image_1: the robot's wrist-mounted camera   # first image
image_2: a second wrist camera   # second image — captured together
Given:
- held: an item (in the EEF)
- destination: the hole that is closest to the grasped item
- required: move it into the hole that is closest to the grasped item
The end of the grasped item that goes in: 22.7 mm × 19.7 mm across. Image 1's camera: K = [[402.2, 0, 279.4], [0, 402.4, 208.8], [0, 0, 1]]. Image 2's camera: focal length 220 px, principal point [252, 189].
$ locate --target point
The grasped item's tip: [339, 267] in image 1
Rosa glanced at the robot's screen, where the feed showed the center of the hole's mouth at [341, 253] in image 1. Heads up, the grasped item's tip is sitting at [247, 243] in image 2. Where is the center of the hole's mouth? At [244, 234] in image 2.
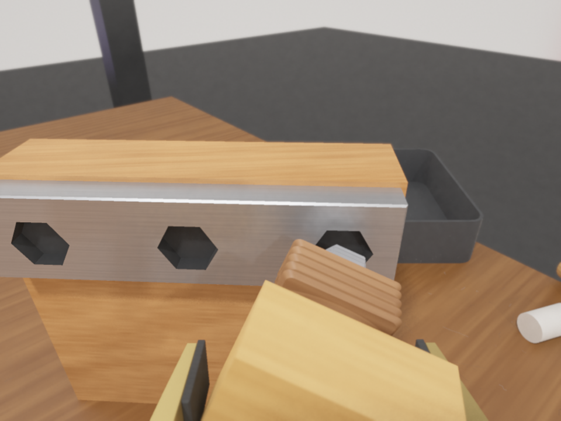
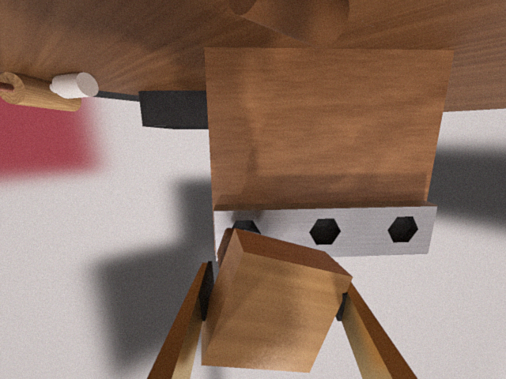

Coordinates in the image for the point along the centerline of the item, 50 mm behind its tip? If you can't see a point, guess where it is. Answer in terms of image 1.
[318, 387]
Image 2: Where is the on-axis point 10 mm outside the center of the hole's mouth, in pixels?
[244, 240]
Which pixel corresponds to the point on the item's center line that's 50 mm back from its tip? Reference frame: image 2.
[267, 289]
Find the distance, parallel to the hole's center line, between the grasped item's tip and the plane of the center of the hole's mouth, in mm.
11 mm
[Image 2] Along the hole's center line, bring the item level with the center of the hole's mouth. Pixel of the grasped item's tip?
[246, 236]
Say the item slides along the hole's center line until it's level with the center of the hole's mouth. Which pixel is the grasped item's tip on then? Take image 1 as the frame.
[337, 249]
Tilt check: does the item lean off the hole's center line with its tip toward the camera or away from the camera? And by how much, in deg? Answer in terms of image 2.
away, 0.3°
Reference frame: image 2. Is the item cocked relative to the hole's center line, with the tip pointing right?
no
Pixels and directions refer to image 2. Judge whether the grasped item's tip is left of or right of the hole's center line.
right
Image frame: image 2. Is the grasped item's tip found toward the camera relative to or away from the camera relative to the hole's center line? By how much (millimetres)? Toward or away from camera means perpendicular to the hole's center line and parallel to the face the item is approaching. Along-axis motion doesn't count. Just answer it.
away, 2 mm
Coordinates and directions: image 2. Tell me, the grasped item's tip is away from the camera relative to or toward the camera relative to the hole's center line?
away
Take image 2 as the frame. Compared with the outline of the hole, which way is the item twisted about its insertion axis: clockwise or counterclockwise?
It's twisted clockwise.
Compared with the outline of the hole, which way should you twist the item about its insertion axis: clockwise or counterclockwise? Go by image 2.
Twist it counterclockwise.
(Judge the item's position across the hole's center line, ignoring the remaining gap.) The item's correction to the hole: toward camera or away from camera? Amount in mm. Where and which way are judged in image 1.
Away from camera, 2 mm.
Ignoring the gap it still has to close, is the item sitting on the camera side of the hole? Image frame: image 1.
Yes
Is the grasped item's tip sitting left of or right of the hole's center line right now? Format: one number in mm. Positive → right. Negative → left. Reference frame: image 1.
-1
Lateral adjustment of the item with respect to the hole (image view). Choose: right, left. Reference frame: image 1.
Right
